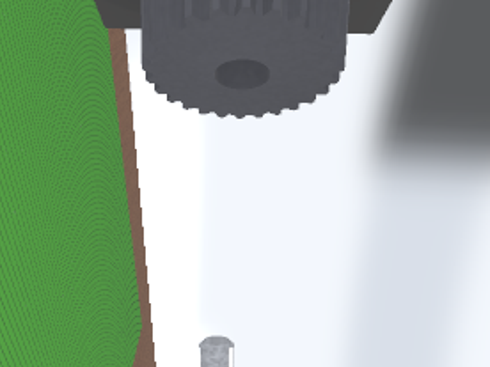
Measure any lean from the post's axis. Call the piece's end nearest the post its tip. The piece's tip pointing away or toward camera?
toward
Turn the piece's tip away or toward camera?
away
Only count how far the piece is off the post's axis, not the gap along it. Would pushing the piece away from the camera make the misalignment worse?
Yes
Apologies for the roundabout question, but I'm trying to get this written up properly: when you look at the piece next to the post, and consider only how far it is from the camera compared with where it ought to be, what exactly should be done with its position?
Move it closer to the camera
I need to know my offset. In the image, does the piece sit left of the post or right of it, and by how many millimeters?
Right of it, 3.0 mm
